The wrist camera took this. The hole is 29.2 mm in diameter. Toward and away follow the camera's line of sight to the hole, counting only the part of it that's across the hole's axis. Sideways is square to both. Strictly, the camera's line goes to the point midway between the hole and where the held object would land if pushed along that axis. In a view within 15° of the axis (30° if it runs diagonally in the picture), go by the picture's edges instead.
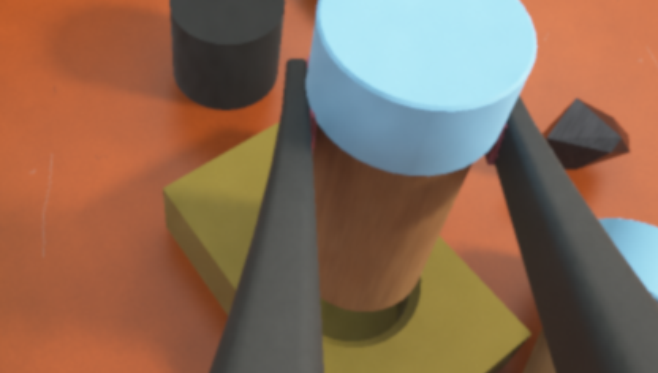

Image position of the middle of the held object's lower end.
(356, 246)
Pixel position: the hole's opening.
(346, 272)
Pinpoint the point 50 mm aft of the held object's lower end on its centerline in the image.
(400, 103)
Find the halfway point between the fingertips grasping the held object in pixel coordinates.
(392, 79)
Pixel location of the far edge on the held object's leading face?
(372, 192)
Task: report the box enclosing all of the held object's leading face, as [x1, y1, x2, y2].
[290, 189, 422, 311]
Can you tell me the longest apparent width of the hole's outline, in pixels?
135 px
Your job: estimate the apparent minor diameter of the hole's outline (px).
120 px
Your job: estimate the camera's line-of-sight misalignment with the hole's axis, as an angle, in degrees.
27°
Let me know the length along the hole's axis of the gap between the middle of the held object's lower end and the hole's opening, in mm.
12.2 mm
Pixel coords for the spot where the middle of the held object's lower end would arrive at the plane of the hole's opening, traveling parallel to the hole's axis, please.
(348, 272)
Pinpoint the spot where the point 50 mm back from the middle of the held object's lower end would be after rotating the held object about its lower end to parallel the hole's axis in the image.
(400, 103)
